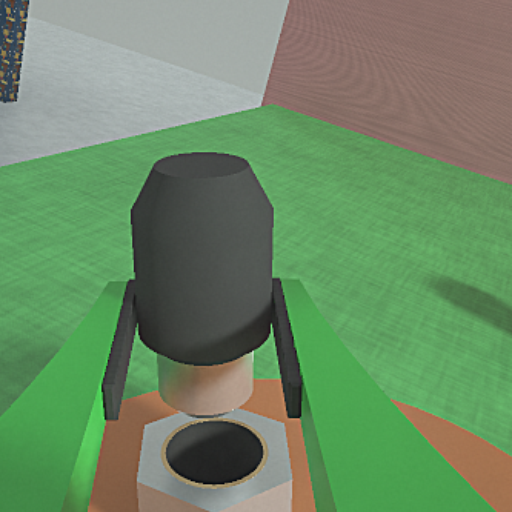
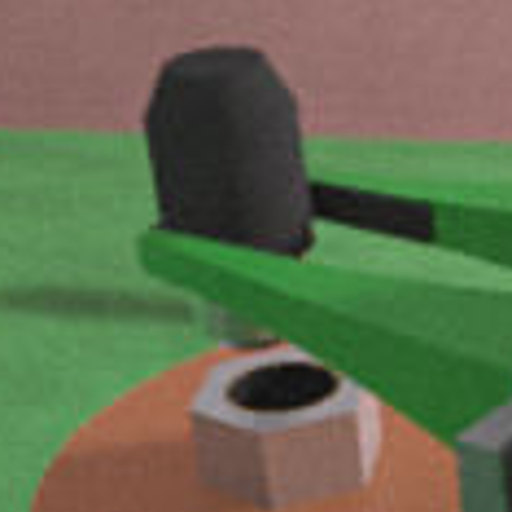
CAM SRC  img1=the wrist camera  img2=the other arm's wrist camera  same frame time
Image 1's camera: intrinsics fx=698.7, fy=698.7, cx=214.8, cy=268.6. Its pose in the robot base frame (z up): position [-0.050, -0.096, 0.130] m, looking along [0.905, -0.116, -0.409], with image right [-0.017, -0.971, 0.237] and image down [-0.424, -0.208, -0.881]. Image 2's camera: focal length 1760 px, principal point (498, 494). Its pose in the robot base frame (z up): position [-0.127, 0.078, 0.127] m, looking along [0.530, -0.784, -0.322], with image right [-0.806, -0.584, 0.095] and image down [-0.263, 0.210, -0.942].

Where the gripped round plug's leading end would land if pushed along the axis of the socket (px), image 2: (260, 385)
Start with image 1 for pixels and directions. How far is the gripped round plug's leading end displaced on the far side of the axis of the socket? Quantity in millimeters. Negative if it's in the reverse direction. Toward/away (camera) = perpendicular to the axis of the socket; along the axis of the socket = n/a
3
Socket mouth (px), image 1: (214, 450)
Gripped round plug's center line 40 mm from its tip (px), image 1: (201, 172)
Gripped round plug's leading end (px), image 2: (253, 335)
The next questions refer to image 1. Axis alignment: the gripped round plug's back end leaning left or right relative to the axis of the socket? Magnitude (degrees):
Right, 0.2 degrees
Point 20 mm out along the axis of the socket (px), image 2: (266, 263)
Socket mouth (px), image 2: (283, 386)
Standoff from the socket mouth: 8 mm
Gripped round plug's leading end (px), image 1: (206, 398)
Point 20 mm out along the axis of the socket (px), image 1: (212, 351)
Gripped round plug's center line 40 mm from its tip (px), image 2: (214, 70)
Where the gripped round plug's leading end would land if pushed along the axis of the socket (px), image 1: (206, 437)
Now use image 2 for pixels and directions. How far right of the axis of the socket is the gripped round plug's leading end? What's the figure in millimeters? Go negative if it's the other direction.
-3
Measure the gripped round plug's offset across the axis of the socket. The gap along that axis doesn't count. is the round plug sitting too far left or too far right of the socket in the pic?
too far left
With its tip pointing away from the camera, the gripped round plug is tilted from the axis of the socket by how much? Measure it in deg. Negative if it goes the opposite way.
-0.7
